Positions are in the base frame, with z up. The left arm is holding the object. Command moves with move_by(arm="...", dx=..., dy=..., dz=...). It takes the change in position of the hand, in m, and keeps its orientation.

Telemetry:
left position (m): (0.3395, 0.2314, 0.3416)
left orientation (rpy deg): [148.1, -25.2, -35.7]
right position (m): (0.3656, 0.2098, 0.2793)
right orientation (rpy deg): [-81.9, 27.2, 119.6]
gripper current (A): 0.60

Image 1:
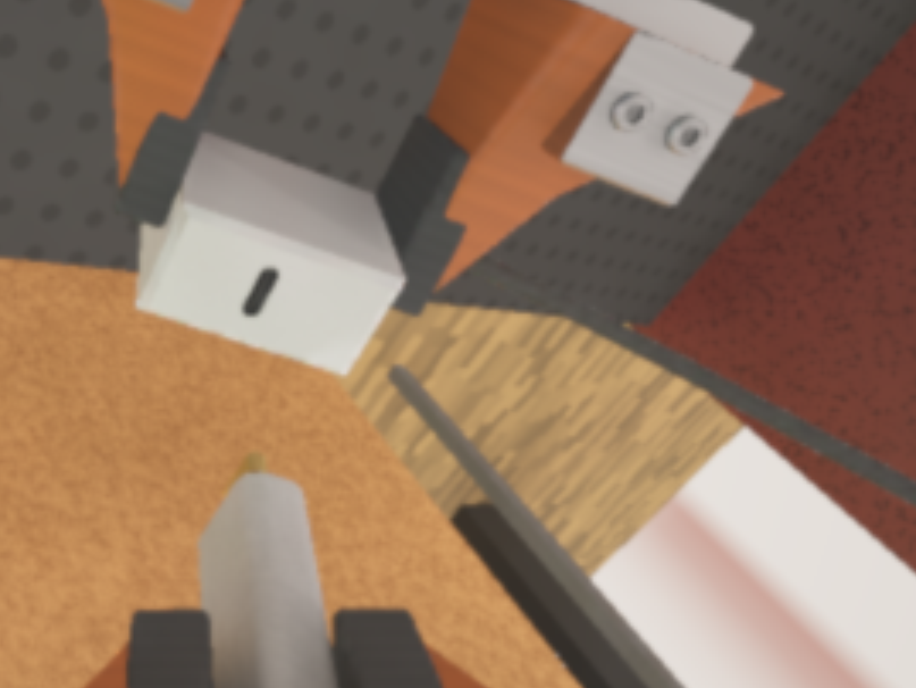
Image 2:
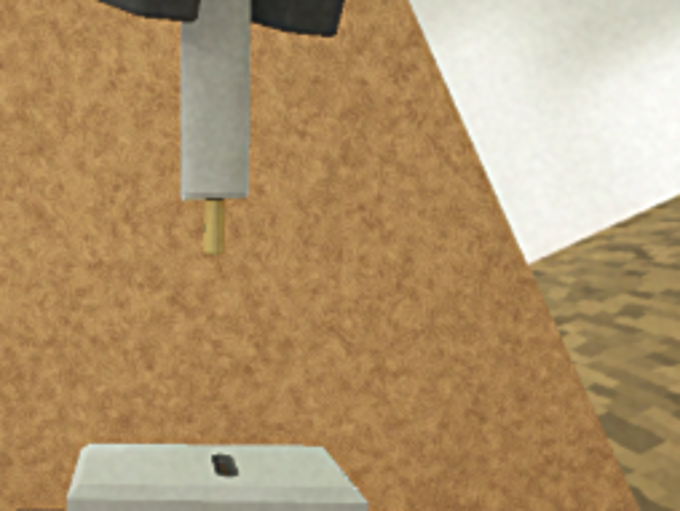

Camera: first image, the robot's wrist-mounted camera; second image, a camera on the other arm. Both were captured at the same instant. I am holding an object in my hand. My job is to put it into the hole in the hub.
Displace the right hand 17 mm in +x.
move_by(arm="right", dx=0.0170, dy=0.0000, dz=0.0000)
